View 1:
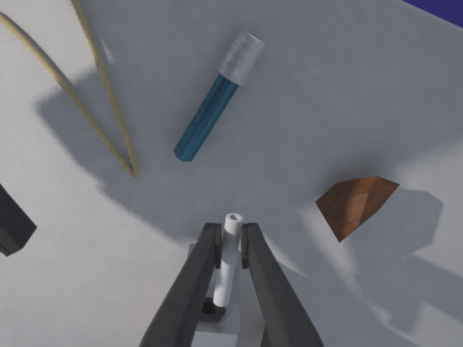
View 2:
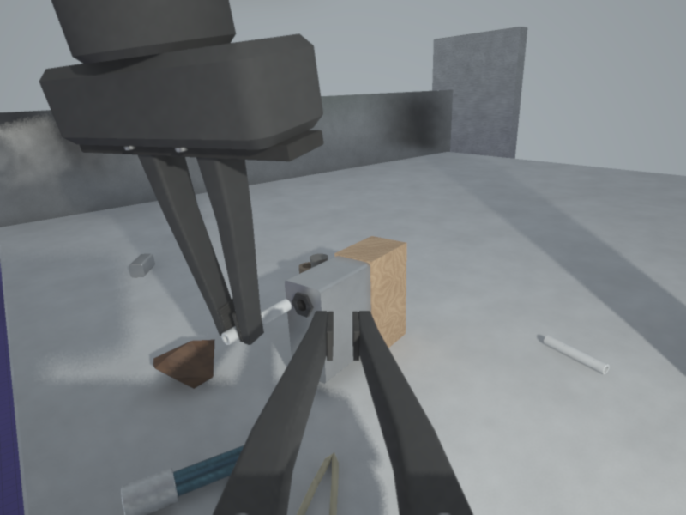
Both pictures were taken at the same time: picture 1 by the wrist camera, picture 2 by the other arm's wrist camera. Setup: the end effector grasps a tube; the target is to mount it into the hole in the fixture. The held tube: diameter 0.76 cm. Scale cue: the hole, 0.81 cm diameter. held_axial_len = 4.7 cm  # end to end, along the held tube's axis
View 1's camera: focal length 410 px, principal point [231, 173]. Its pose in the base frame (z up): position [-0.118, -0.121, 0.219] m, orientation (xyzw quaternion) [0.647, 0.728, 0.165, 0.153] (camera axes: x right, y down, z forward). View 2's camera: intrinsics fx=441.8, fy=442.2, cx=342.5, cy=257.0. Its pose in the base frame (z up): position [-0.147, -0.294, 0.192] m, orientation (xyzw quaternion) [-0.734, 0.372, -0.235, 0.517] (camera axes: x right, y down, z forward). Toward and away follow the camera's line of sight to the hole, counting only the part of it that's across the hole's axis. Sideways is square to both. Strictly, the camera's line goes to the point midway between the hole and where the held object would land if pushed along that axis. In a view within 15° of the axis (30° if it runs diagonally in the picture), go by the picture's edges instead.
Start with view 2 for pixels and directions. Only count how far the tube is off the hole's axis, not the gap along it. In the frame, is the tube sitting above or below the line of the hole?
Above
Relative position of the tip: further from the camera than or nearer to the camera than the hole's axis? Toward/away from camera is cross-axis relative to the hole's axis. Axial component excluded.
Further
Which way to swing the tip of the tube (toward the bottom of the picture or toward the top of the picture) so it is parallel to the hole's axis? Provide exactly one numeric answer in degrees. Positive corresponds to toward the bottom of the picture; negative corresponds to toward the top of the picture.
1
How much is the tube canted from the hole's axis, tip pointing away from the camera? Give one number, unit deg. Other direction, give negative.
-2
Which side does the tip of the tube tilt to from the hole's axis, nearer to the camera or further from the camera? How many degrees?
2° nearer
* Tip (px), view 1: [221, 301]
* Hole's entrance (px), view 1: [209, 307]
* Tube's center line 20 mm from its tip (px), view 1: [226, 267]
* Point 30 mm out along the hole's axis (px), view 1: [214, 259]
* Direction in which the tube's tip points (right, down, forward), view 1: [-0.14, 0.90, 0.40]
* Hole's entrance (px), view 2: [301, 305]
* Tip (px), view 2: [286, 304]
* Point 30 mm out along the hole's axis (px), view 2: [266, 325]
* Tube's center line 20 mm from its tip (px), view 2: [262, 318]
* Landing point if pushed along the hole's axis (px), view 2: [294, 300]
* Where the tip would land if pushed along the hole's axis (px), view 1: [219, 312]
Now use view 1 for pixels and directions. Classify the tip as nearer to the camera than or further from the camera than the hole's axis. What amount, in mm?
1.9 mm nearer
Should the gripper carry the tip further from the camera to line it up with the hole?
Yes
